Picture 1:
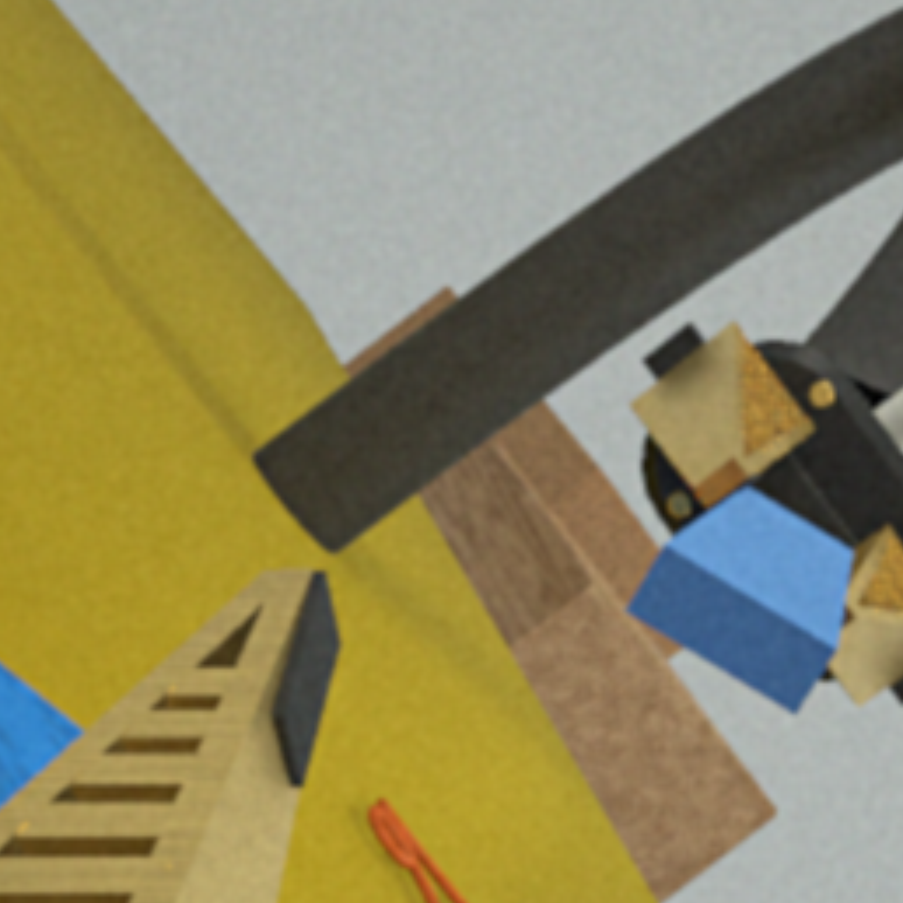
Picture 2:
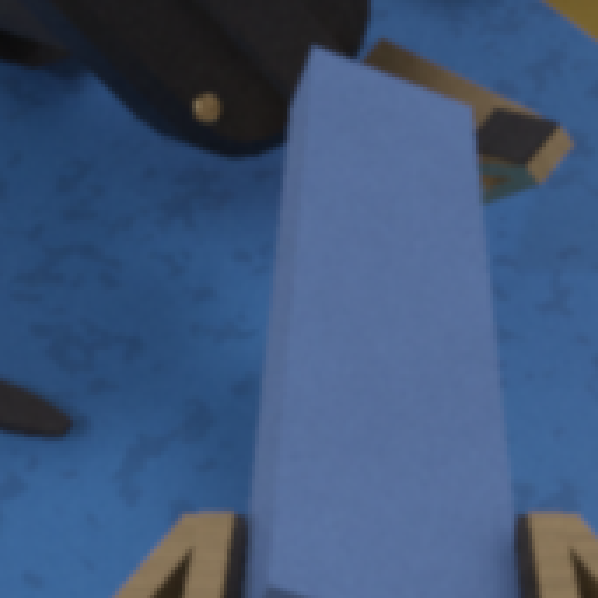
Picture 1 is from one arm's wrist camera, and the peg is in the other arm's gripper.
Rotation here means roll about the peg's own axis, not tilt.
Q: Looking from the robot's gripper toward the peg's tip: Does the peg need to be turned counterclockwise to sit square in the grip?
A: yes

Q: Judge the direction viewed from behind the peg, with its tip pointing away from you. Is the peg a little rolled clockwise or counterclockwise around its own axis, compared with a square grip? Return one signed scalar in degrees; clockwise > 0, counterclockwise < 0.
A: 21

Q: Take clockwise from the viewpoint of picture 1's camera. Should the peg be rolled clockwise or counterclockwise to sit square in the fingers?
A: clockwise

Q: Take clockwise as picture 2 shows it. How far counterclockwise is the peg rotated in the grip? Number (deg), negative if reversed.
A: -21

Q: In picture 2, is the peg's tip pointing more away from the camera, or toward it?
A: away
